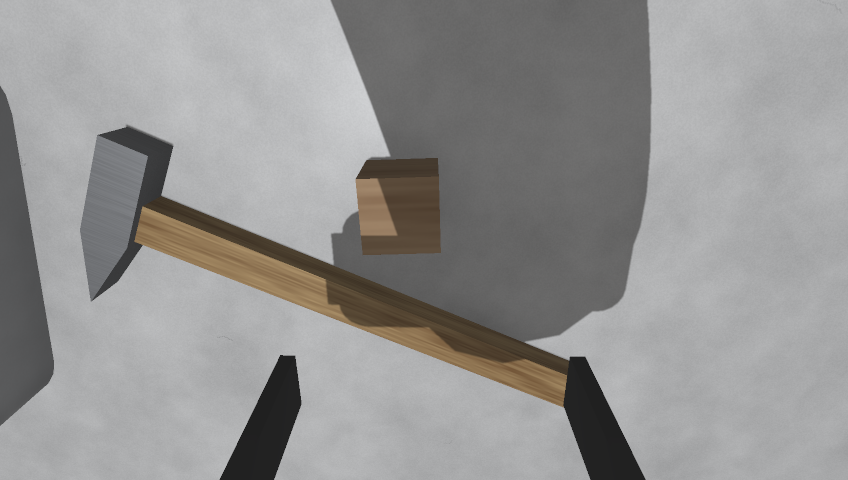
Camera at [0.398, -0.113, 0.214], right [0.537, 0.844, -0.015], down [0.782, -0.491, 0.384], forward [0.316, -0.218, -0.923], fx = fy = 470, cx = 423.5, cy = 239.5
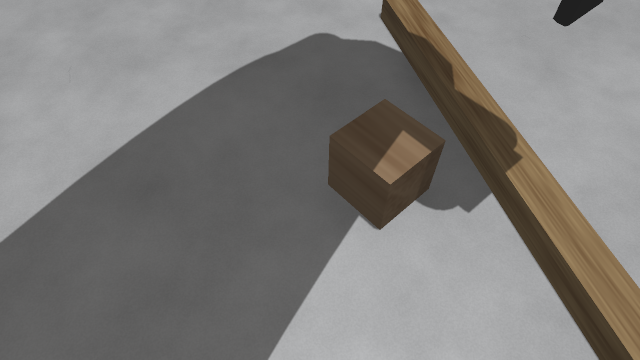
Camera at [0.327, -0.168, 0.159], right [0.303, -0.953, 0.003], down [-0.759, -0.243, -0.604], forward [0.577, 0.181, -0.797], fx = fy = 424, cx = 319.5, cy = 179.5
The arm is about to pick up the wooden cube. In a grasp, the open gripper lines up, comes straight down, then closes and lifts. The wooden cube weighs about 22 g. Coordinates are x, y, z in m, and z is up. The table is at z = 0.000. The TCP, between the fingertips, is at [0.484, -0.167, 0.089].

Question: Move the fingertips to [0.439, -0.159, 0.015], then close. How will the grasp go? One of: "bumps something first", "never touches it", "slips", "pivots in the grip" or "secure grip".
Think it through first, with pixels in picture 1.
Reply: Open fingertips: [294, 190] and [493, 189]
Their height above the table: 0.015 m
Way in: clear.
The fingers overlap it by 0.018 m from their tips.
Width at the pads: 0.032 m
Once gripped, the pads press on it head-on.
Weight: about 22 g
Center of mass: [401, 204], 0.007 m horizontally from the middle of where it's gripped
The pads can hold that.
Answer: secure grip

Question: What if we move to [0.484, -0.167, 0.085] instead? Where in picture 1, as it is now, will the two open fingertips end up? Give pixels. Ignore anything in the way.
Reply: [302, 370] and [562, 372]

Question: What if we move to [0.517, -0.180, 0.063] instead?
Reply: [340, 406] and [554, 407]

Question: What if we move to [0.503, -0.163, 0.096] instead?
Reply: [340, 426] and [608, 428]

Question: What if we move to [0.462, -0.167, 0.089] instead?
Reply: [257, 330] and [535, 331]

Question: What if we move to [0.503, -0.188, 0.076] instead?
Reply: [295, 414] and [527, 416]

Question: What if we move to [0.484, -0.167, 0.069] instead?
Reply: [313, 342] and [551, 343]

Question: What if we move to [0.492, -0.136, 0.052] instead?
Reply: [397, 296] and [620, 296]
